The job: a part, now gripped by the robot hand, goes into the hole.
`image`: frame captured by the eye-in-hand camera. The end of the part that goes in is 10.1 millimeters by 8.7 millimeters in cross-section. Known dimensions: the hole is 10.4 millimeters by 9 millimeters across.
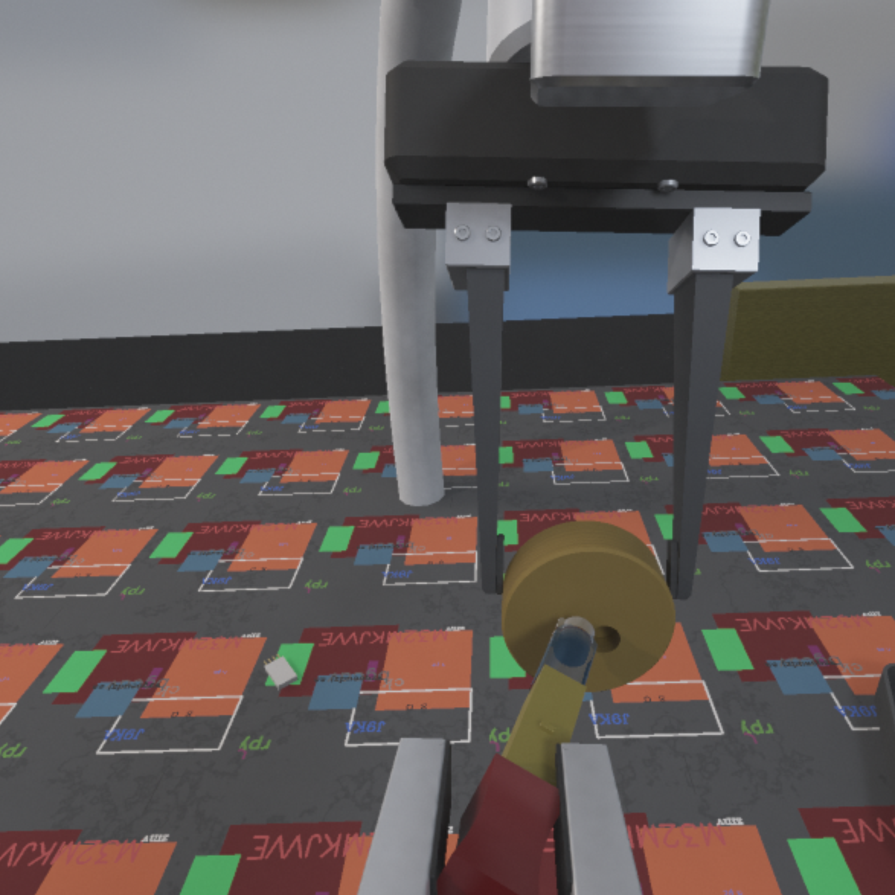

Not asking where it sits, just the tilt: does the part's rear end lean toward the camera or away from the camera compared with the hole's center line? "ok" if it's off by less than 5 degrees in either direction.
ok
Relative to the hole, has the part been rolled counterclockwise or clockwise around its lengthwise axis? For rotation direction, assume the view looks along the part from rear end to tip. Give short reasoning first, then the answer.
Across its tip, its midline runs from [562, 621] to [594, 638]
Matched to the hole, that would run from [561, 626] to [596, 633]
So it's rolled about 20° clockwise
So: clockwise
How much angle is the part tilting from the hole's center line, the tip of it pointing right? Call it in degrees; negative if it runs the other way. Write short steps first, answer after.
Tip at [578, 629]
50 mm back along its center line: [524, 776]
If it were straight, that would be at [603, 788]
The difference has a component of 75.5 px left
At about 5.12 px/mm, that's 75.5 / 5.12 = 14.7 mm
Its rear end leans asin(14.7 / 50) = 17° that way, so its tip points right
So: 17
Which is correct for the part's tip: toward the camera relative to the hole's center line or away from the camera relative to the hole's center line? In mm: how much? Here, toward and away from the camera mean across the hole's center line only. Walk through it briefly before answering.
Tip at [578, 629], hole at [604, 639]
Gap along the axis ≈ 3.7 mm
Pushed straight in, it lands at [577, 621]
Its miss has a component of 21.8 px toward the camera
Scale that way ≈ 3.06 px/mm
Offset = 21.8 / 3.06 = 7.1 mm
So: toward, 7.1 mm
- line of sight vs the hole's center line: 38 degrees
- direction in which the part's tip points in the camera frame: [0.33, -0.34, 0.88]
